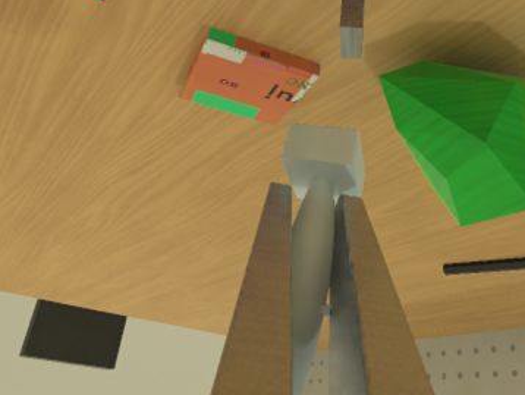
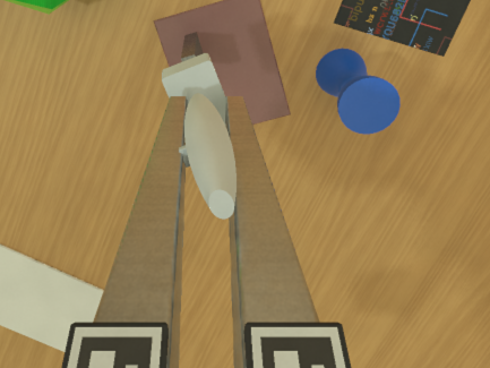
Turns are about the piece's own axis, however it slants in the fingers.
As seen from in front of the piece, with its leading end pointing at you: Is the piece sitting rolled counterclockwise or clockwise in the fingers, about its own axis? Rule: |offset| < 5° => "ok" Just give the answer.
Clockwise

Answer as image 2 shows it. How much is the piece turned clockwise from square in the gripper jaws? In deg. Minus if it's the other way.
-21

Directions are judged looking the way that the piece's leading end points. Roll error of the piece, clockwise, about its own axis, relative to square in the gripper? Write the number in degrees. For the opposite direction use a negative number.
-21

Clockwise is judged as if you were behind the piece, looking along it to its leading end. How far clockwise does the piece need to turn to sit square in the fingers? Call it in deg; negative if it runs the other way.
21
